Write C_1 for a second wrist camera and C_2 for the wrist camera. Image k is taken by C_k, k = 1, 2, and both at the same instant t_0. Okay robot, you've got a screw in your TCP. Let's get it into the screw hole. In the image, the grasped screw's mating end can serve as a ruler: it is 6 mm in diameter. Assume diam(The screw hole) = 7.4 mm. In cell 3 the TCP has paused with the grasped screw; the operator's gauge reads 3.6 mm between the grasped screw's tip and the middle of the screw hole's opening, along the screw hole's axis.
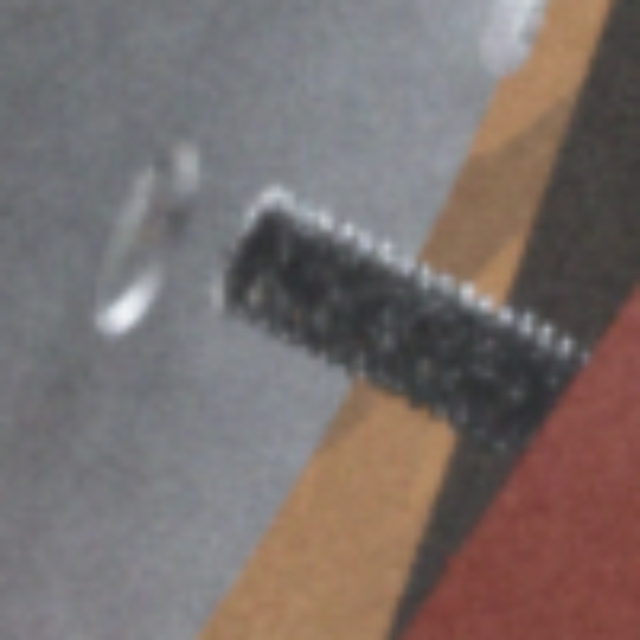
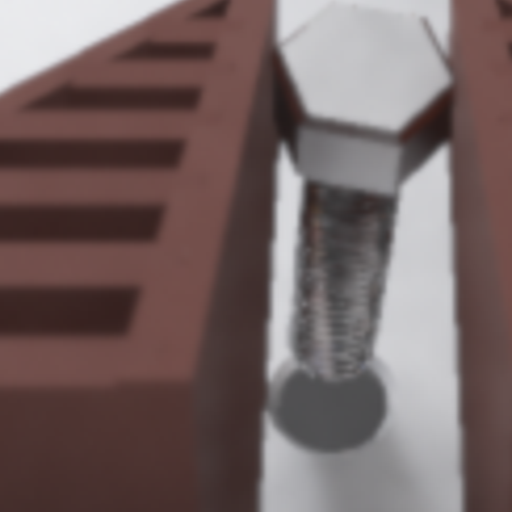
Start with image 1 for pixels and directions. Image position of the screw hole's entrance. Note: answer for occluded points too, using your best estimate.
(148, 238)
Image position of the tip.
(247, 245)
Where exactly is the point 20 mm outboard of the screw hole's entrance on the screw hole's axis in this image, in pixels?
(588, 421)
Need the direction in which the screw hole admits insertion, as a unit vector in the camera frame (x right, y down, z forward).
[-0.92, -0.38, 0.04]
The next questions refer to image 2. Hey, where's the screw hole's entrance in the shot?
(332, 397)
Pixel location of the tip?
(331, 341)
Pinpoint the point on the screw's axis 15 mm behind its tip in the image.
(348, 206)
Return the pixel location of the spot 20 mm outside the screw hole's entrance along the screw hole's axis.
(327, 206)
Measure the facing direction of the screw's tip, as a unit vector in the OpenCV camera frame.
[-0.08, 0.70, 0.71]
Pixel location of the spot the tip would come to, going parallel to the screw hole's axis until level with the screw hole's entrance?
(332, 372)
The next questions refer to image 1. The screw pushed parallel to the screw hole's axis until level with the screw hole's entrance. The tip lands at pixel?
(170, 213)
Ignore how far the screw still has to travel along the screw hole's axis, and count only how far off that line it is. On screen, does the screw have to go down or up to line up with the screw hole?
Down
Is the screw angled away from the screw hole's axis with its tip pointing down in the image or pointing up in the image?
Up
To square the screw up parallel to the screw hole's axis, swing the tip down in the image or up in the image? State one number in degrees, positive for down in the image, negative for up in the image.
5
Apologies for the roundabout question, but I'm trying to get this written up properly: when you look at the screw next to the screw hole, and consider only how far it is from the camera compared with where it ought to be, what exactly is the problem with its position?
It's too far from the camera
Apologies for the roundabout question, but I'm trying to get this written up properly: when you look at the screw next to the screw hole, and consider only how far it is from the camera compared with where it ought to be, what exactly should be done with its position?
Move it closer to the camera
